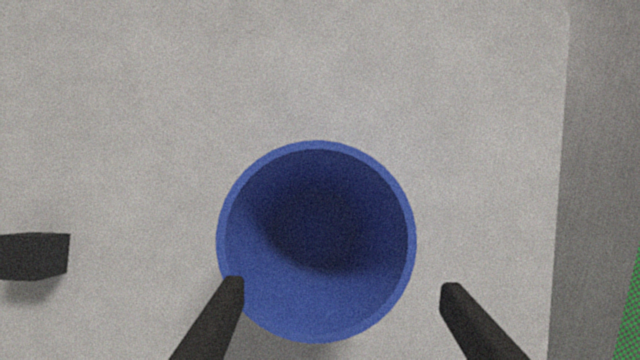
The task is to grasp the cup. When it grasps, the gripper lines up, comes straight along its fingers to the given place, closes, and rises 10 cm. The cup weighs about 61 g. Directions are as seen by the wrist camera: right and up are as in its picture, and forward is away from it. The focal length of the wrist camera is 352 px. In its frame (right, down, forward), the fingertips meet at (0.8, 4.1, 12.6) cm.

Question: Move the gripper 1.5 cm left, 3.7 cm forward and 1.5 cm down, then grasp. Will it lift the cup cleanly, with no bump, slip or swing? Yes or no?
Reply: No

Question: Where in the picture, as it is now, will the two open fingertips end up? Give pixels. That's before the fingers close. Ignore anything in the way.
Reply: (228, 299) and (379, 303)

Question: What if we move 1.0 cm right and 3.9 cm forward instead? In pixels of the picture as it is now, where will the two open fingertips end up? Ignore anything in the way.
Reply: (284, 265) and (433, 270)

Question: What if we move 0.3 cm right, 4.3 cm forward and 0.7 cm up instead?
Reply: (269, 249) and (414, 253)

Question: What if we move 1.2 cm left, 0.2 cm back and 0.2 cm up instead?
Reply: (209, 287) and (407, 293)

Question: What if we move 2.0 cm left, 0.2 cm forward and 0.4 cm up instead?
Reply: (191, 278) and (383, 284)

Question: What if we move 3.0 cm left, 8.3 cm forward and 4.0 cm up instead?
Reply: (224, 179) and (342, 183)

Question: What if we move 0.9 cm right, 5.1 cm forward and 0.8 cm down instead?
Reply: (284, 275) and (423, 279)

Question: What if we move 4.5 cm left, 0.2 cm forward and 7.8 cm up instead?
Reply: (123, 76) and (315, 82)
